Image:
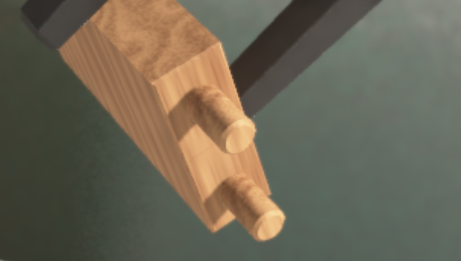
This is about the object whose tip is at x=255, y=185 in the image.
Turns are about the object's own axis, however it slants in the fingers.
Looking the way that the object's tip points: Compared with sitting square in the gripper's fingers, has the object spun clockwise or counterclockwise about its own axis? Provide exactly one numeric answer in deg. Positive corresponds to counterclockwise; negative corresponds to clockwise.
+20
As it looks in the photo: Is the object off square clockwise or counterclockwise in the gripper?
Clockwise
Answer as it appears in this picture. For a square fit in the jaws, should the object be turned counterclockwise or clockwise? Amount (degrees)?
Counterclockwise, 20°
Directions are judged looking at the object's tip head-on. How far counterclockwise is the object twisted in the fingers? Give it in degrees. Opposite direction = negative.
-20
